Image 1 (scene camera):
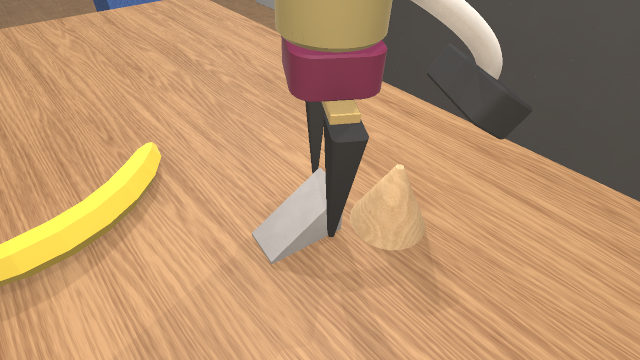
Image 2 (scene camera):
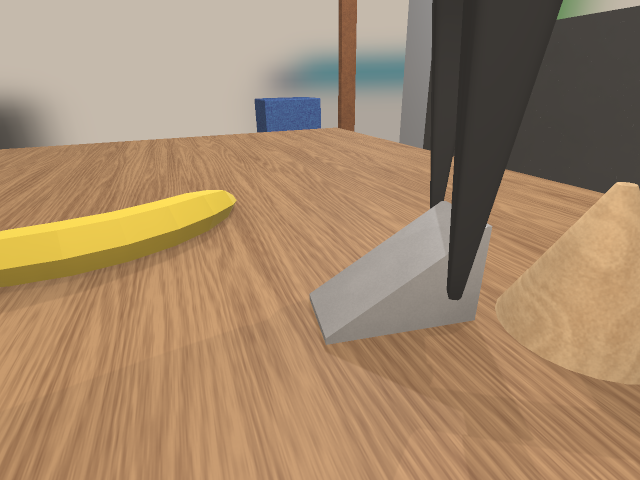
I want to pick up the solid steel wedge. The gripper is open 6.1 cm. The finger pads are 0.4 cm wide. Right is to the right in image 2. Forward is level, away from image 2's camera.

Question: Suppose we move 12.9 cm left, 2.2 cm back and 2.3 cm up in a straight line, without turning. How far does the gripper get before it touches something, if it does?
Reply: All the way
